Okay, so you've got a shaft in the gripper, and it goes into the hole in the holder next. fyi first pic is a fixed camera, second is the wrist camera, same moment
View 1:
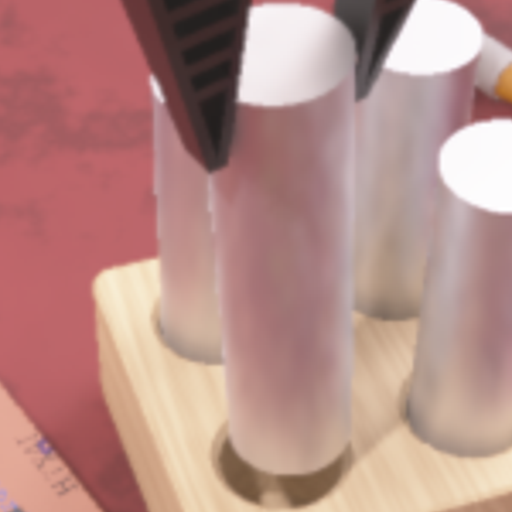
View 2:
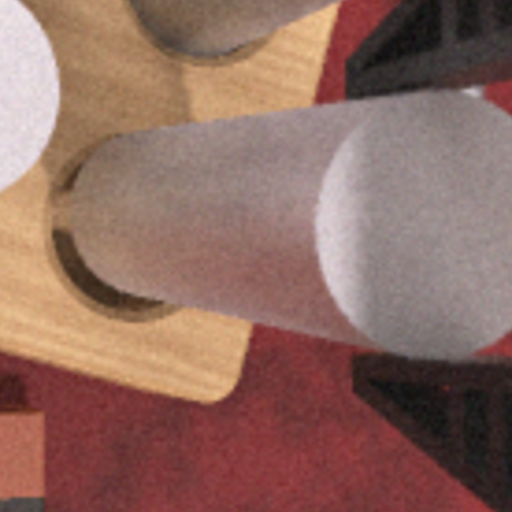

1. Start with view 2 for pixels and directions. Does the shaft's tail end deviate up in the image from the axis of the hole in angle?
no
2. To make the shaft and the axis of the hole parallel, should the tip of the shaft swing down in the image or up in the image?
down
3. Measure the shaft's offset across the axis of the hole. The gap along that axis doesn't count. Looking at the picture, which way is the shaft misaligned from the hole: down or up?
Up
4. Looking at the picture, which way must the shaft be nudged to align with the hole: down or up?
Down
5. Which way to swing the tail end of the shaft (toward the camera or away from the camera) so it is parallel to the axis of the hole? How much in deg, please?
away, 1°
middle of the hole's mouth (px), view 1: (281, 454)
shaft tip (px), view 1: (290, 426)
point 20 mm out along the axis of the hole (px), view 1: (284, 395)
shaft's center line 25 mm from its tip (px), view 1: (287, 352)
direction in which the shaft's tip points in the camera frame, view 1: [0.08, 0.63, 0.77]
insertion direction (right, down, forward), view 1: [0.03, 0.65, 0.76]
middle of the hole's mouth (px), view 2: (135, 227)
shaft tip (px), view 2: (150, 213)
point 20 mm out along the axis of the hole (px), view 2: (171, 222)
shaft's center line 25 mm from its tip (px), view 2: (197, 215)
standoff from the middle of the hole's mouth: 8.5 mm
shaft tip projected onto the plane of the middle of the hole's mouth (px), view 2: (135, 216)
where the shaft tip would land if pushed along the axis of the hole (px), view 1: (288, 450)
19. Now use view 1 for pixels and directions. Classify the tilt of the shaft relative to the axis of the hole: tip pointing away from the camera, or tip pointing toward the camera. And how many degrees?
away, 2°
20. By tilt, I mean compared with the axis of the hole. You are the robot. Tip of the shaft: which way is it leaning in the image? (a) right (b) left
a
